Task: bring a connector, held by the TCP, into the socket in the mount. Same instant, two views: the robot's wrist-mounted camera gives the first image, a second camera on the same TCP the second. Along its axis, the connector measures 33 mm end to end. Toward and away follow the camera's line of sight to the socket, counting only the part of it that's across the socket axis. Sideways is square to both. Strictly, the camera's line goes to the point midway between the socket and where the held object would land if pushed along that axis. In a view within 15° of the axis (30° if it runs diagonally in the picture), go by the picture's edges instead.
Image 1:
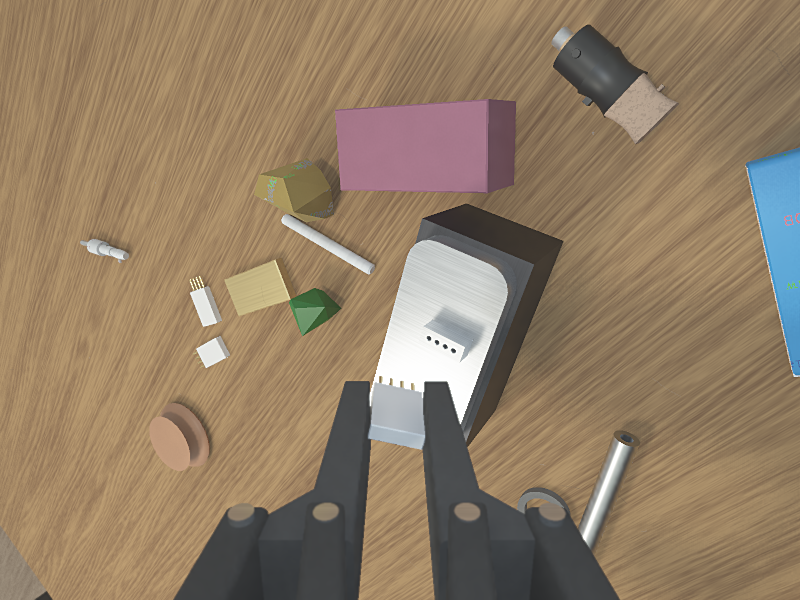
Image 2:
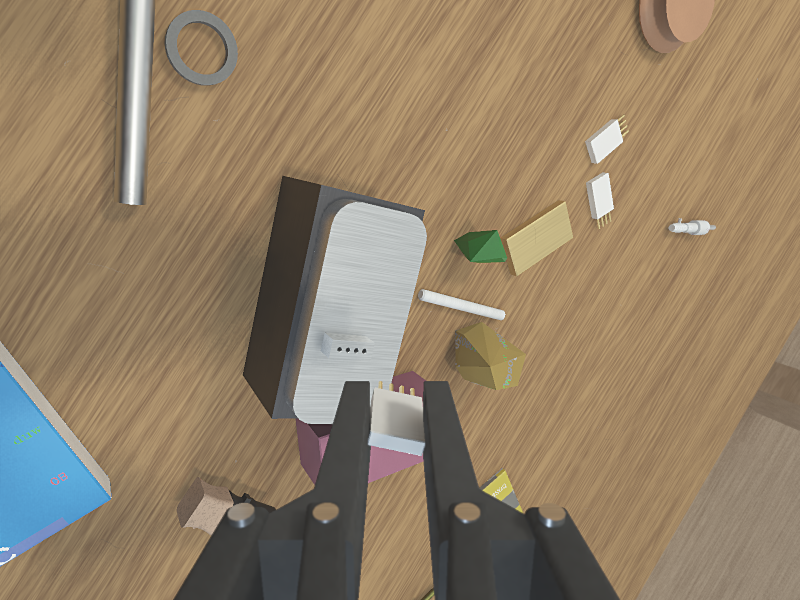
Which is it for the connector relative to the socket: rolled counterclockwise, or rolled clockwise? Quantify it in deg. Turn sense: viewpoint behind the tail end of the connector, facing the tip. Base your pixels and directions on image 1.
Counterclockwise, 2°
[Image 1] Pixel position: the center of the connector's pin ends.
[396, 380]
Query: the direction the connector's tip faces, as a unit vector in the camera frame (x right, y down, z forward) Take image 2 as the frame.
[0.00, -0.31, 0.95]
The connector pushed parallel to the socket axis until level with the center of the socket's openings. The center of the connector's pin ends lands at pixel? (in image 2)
[352, 350]
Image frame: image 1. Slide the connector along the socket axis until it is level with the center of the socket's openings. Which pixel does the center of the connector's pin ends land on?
[441, 344]
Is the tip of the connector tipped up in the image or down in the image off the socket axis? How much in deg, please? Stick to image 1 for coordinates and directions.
Up, 21°
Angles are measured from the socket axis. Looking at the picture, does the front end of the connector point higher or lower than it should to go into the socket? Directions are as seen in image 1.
higher
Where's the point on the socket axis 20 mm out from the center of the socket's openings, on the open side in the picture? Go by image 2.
[377, 370]
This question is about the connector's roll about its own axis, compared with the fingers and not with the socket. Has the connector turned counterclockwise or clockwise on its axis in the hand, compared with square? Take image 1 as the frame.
Clockwise
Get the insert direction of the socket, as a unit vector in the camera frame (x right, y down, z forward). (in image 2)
[-0.50, -0.26, 0.83]
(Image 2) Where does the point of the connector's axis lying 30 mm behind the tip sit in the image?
[396, 438]
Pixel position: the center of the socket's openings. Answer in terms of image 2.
[352, 350]
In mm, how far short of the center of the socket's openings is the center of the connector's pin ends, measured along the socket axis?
33.4 mm
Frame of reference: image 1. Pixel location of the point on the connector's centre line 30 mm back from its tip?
[396, 432]
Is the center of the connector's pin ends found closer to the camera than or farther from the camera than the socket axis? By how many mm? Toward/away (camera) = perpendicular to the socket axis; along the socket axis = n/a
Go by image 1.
0.0 mm
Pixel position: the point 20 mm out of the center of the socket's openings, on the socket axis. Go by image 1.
[416, 365]
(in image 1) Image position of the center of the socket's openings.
[441, 344]
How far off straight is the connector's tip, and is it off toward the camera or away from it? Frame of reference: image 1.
22°, away from the camera
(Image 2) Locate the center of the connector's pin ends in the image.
[396, 386]
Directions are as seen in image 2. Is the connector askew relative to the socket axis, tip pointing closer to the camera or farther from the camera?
Farther
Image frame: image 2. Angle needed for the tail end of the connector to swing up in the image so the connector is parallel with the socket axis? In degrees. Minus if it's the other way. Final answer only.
21
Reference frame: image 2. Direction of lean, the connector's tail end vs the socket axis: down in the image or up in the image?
Down
